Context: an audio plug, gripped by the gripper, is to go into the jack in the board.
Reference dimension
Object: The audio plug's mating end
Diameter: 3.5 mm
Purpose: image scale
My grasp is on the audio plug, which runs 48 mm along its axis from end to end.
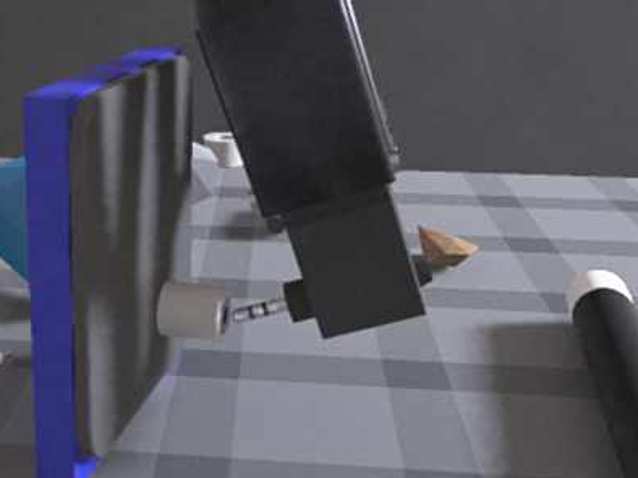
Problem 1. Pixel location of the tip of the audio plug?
[233, 316]
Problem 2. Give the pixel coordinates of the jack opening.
[225, 315]
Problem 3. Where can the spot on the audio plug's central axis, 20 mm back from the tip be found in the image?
[313, 296]
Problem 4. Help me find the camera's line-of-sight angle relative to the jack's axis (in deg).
76
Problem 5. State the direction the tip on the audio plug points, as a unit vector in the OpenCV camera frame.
[-0.94, 0.27, 0.22]
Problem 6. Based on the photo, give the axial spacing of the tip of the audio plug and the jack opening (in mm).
1.4
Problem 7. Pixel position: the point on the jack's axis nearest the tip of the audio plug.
[230, 316]
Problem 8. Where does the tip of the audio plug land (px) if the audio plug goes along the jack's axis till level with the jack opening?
[227, 316]
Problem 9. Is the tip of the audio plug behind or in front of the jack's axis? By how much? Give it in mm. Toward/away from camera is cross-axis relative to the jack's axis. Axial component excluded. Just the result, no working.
2.7 mm behind
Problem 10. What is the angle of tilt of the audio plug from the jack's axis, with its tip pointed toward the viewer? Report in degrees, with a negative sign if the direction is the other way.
1
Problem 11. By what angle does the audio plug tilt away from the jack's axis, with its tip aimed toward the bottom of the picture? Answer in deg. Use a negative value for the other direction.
21
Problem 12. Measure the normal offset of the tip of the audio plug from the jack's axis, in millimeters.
2.7
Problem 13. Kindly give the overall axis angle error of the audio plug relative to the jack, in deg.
21
